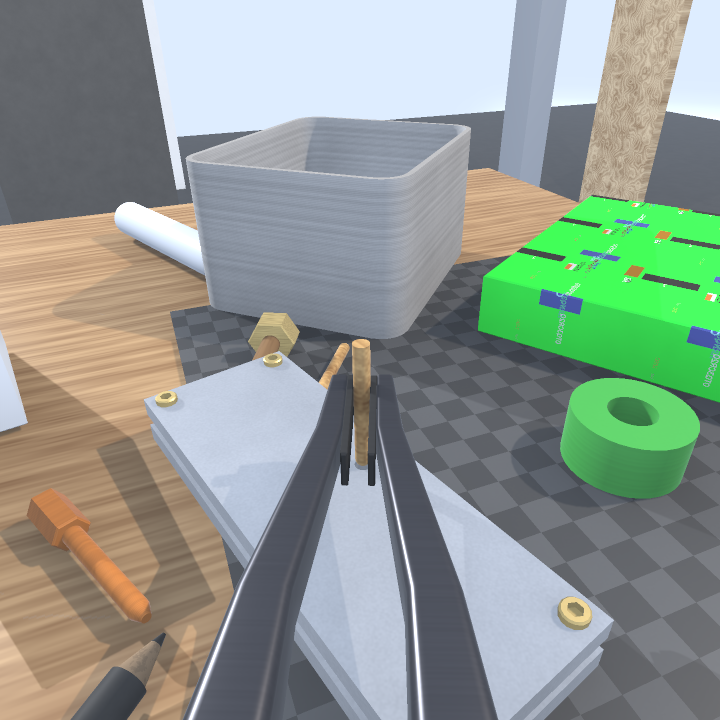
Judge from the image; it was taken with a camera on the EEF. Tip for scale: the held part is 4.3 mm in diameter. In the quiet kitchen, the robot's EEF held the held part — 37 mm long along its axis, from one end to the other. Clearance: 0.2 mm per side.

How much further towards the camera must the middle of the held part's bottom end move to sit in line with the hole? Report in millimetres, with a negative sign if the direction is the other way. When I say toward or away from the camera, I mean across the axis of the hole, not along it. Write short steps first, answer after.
Tip at (363, 463), hole at (363, 464)
Gap along the axis ≈ 0.2 mm
Pushed straight in, it lands at (363, 464)
Its miss has a component of 0.0 px away from the camera
Scale that way ≈ 2.51 px/mm
Offset = 0.0 / 2.51 = 0.0 mm
=> 0.0
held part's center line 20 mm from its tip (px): (362, 403)
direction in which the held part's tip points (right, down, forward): [0.01, 0.85, 0.53]
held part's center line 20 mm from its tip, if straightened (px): (362, 403)
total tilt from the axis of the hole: 0°
